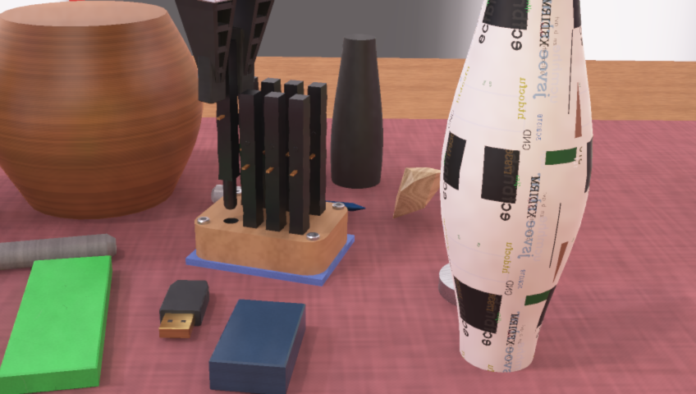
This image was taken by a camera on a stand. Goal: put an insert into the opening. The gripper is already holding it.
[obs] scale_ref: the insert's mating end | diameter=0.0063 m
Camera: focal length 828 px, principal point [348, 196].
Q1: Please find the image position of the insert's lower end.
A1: [230, 207]

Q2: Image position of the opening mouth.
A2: [231, 220]

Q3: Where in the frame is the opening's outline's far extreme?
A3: [230, 217]

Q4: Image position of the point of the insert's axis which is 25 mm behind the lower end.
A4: [228, 157]

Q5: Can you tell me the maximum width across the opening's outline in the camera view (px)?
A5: 15 px

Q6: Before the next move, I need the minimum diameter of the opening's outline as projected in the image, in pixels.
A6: 6 px

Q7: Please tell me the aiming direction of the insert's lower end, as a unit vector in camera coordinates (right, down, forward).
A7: [-0.02, 0.93, 0.36]

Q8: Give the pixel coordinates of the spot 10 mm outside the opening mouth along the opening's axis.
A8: [230, 201]

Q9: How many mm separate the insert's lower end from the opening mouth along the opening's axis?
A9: 6.6 mm

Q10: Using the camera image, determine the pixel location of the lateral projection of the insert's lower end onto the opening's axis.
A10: [230, 207]

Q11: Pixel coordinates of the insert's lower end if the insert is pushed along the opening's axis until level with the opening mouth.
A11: [230, 220]

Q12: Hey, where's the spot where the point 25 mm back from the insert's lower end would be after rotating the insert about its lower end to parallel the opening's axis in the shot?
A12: [228, 157]

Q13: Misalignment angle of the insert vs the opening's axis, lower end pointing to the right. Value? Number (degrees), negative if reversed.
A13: 0

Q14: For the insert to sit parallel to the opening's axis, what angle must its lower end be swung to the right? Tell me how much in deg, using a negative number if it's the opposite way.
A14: 0
